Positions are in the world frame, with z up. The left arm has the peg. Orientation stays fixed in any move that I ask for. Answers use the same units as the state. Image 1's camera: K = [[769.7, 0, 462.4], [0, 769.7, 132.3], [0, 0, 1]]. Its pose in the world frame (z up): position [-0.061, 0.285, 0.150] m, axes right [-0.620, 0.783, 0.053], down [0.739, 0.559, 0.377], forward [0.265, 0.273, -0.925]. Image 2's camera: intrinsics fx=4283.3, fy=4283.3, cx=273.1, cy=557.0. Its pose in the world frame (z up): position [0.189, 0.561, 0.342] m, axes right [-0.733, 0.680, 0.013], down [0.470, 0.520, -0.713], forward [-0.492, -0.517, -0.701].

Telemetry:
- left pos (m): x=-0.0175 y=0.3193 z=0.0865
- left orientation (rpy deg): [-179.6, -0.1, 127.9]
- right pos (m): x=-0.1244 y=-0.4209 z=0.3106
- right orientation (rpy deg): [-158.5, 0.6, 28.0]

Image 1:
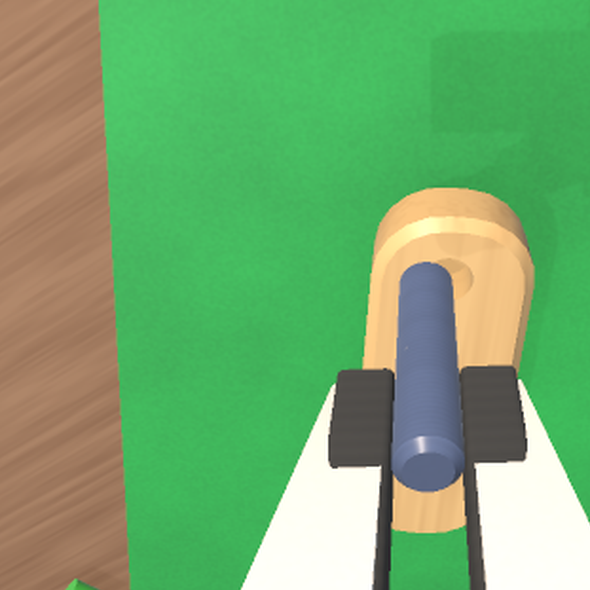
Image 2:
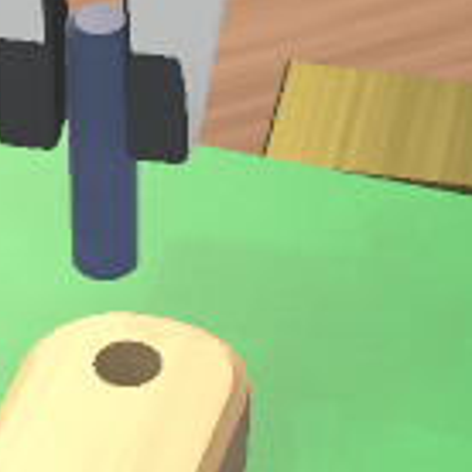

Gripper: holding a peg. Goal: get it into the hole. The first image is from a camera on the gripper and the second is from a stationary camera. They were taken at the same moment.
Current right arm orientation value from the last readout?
[-158.5, 0.6, 28.0]
